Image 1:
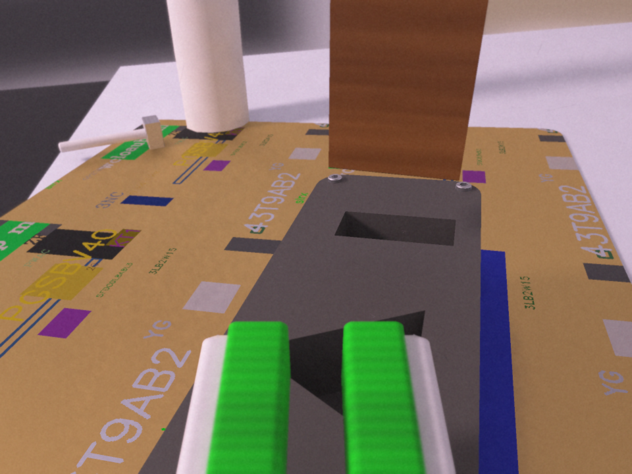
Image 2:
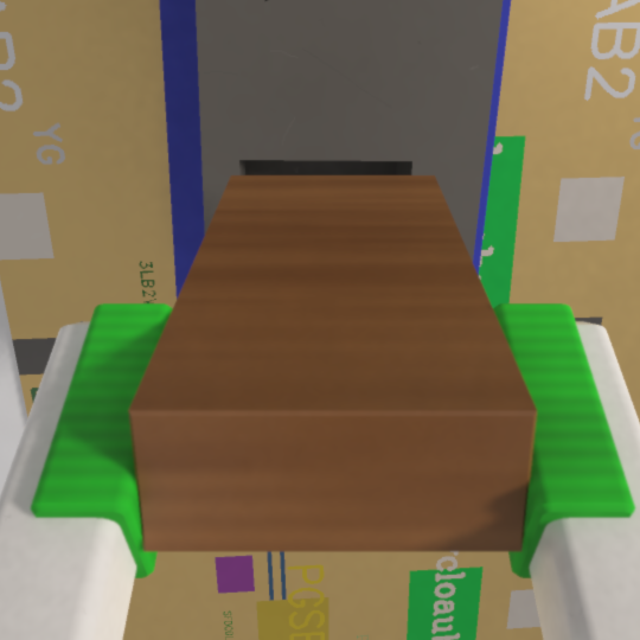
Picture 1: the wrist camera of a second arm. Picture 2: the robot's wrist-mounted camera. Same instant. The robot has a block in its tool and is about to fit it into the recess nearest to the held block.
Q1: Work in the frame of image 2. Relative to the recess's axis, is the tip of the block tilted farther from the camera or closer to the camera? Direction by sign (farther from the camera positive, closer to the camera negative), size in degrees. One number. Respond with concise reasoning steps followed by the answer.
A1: If it were straight, the block would be seen about 24° from end-on
It's seen about 21° from end-on
Its tail end leans 24 - 21 = 3° closer to the camera, so its tip points farther from the camera
Answer: 3
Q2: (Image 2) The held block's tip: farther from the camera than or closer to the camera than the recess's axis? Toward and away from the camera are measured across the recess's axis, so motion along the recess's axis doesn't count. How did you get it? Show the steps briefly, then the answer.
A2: Image 2: tip at [332, 216], recess at [325, 196]
Image 1: tip at [395, 162], recess at [395, 227]
Let g be the gap along the axis, d the offset away from image 2's camera, and s the offset to the right in image 2
s ≈ 0.7 mm
In image 2 it looks 3.2 mm out along the axis: 0.39 g + 0.92 d - 0.01 s = 3.2
In image 1 it looks 16.5 mm out along the axis: 0.87 g + 0.49 d - 0.02 s = 16.5
Solving: g = 22.4 mm, d = -6.0 mm
Answer: Closer
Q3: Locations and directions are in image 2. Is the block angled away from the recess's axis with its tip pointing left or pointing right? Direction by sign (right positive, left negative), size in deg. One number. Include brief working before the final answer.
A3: Tip at [332, 216]
50 mm back along its center line: [332, 408]
If it were straight, that would be at [365, 431]
The difference has a component of 28.5 px left
At about 10.64 px/mm, that's 28.5 / 10.64 = 2.7 mm
Its tail end leans asin(2.7 / 50) = 3° that way, so its tip points right
Answer: 3
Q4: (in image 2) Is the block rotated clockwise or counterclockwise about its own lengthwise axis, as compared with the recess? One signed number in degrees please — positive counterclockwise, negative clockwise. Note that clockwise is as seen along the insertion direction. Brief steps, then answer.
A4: Across its tip, its midline runs from [233, 216] to [432, 216]
Matched to the recess, that would run from [233, 213] to [432, 219]
So it's rolled about 2° counterclockwise
Answer: 2
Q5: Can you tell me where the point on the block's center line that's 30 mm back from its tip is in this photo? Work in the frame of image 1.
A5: [406, 39]
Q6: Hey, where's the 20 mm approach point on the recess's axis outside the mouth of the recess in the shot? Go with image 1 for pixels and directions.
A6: [397, 161]
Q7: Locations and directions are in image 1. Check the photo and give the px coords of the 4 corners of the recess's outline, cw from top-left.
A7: [345, 211], [455, 219], [453, 246], [334, 235]
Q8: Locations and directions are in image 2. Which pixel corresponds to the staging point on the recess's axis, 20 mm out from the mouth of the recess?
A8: [332, 243]
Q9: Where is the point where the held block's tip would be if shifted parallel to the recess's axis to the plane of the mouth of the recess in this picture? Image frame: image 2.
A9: [325, 167]
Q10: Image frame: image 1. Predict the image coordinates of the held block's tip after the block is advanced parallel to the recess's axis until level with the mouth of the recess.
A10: [393, 237]
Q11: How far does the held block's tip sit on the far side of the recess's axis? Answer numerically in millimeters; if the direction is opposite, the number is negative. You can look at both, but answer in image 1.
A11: -5.8
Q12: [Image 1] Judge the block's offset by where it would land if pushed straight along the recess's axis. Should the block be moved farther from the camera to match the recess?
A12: Yes
